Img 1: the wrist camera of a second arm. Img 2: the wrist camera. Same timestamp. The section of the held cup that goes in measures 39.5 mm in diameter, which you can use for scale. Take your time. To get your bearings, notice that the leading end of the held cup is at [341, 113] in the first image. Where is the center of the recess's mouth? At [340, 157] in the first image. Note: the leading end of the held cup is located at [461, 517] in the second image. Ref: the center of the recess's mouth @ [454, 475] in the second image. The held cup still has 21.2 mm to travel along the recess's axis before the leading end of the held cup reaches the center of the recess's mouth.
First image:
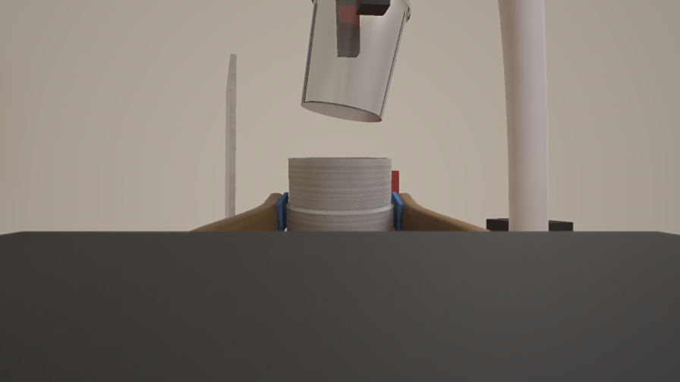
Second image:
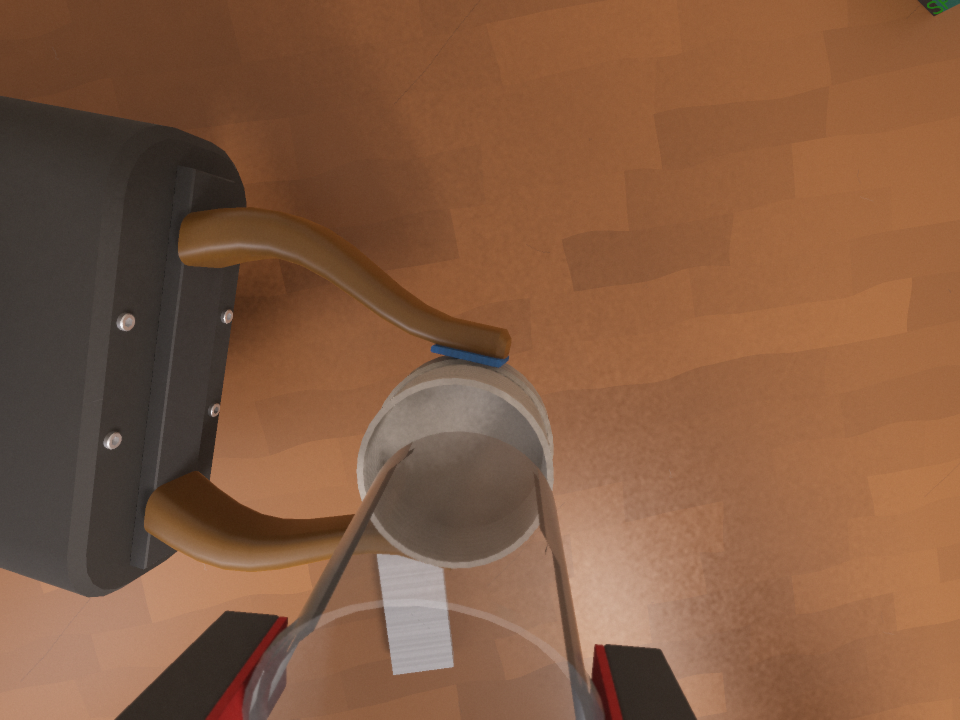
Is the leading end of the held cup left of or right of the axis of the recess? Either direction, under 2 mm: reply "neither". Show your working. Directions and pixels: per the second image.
Leading end at [461, 517], recess at [454, 475]
Gap along the axis ≈ 21.2 mm
Pushed straight in, it lands at [469, 481]
Its miss has a component of 16.1 px right
Scale that way ≈ 4.08 px/mm
Offset = 16.1 / 4.08 = 3.9 mm
Answer: Right
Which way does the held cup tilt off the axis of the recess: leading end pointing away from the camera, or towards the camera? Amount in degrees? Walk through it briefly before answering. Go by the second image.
If it were straight, the held cup would be seen about 24° from end-on
It's seen about 34° from end-on
Its tail end leans 34 - 24 = 10° away from the camera, so its leading end points towards the camera
Answer: Towards, 10 degrees
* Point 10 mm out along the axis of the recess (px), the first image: [340, 136]
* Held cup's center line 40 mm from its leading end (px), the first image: [357, 27]
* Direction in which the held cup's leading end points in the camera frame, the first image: [-0.18, 0.98, 0.09]
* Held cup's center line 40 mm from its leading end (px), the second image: [434, 679]
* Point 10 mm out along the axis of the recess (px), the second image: [450, 490]
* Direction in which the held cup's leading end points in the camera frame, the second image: [0.06, -0.32, 0.95]
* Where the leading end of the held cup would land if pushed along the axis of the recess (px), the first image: [341, 157]
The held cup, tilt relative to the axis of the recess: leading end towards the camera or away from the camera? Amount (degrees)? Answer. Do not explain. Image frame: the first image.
Towards, 2 degrees
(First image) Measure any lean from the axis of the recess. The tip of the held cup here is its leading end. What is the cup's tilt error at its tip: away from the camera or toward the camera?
The tip is off by 2° toward the camera.
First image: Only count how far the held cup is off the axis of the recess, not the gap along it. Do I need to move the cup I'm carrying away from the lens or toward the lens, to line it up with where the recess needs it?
I need to move it toward the lens.
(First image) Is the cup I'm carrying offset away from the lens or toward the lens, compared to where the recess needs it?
It's offset away from the lens.
